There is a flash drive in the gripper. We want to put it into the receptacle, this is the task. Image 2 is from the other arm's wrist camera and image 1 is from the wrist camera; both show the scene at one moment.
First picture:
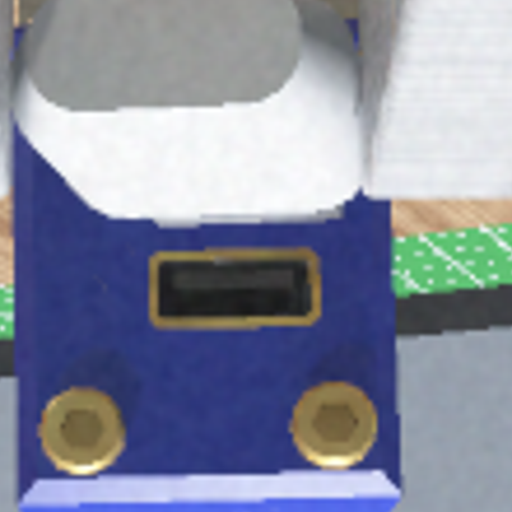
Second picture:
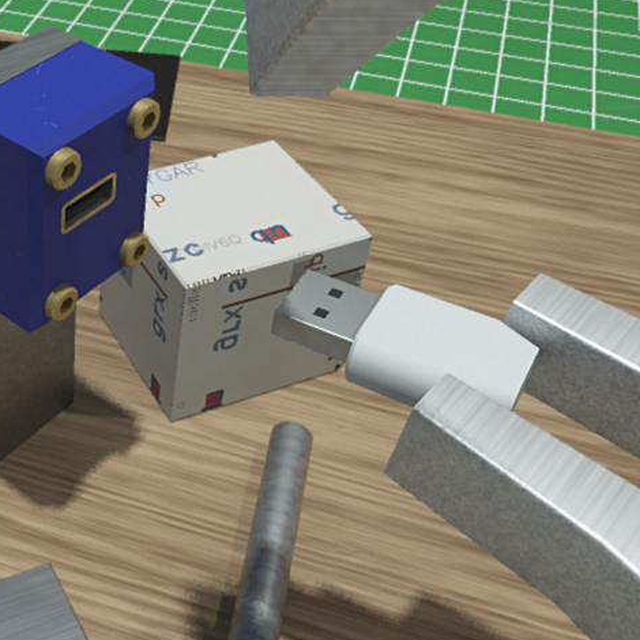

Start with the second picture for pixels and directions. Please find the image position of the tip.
(289, 300)
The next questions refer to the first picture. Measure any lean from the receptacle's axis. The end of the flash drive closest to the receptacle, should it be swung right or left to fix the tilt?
It should be swung left.
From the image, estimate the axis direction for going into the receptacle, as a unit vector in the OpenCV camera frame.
[0.00, 0.12, 0.99]
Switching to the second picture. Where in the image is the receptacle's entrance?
(88, 202)
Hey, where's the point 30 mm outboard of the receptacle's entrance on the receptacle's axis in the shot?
(234, 283)
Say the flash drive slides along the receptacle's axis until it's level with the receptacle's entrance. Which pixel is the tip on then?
(89, 192)
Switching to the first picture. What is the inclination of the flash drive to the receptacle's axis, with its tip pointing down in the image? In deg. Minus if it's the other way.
-2
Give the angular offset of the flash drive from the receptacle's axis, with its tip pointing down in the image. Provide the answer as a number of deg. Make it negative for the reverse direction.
-2
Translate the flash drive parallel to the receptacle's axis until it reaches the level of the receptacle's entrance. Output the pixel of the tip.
(235, 316)
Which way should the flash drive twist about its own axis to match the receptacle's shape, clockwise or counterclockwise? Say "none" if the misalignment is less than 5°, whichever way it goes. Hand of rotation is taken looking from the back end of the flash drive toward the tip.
none
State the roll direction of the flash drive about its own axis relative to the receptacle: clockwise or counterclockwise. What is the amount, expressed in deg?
1° clockwise
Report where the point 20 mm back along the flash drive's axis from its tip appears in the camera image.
(201, 109)
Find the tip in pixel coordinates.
(249, 188)
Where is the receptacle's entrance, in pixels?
(234, 288)
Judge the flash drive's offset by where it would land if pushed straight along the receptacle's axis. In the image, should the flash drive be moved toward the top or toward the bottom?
Top
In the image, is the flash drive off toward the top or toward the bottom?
Bottom
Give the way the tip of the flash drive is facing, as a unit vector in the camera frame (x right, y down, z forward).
[0.16, 0.08, 0.98]
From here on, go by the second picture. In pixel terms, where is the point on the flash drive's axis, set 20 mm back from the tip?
(424, 351)
